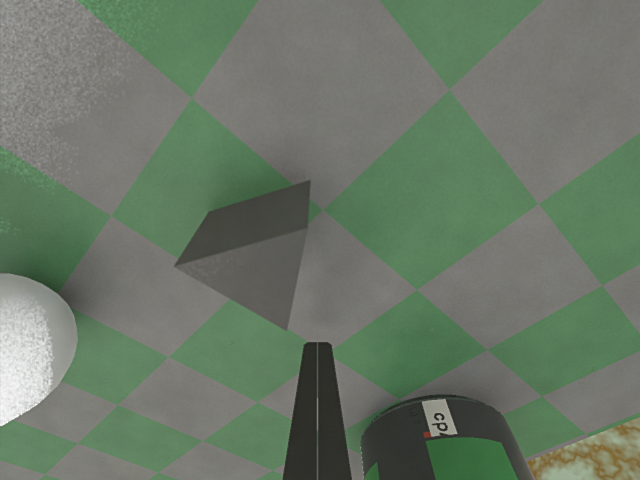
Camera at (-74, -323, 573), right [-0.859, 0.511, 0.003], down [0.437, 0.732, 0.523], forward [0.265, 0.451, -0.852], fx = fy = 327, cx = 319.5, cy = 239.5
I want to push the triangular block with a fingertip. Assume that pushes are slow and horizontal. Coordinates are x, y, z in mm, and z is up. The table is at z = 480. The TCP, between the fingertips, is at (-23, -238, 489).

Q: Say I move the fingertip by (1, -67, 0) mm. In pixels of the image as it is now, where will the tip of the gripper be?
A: (195, 211)

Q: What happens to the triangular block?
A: It slides, and turns clockwise by about 15° (seen from above).

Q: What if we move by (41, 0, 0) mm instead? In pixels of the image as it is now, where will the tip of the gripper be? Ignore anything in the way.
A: (231, 382)

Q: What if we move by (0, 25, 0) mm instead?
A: (348, 382)
